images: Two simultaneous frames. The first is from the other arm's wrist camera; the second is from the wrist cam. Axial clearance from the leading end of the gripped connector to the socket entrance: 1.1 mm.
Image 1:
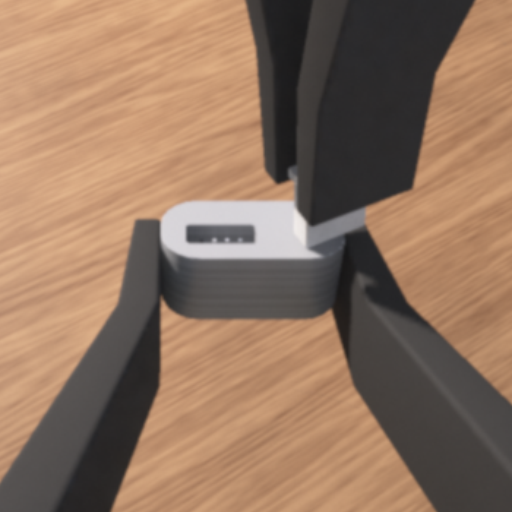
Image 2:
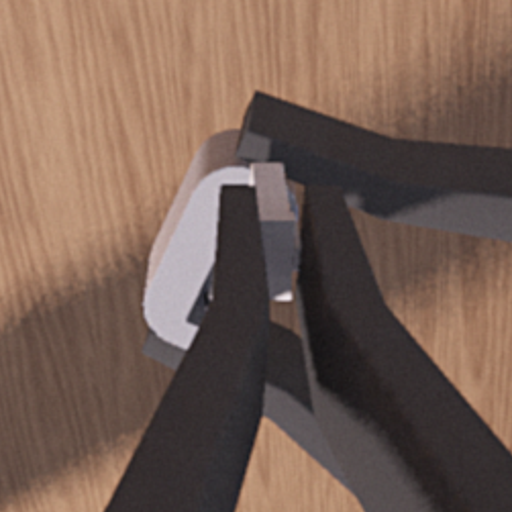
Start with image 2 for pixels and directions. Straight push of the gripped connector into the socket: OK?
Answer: No. Swing the gripped connector's back end 3° left and 8° to the near side, pivoting on its leading end. Roll it 22° clockwise, as seen from its back end. Move the gripped connector 9 mm left and 19 mm to the far side. Then guide it straight in.
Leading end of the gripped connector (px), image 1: (329, 229)
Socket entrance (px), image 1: (221, 233)
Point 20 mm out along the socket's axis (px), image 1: (225, 147)
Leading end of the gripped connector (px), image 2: (265, 196)
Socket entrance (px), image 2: (214, 296)
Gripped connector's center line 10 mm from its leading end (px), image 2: (270, 234)
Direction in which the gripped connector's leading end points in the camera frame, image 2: [0.04, -0.46, 0.88]
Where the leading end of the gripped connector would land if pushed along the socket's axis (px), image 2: (264, 193)
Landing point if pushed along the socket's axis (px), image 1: (328, 233)
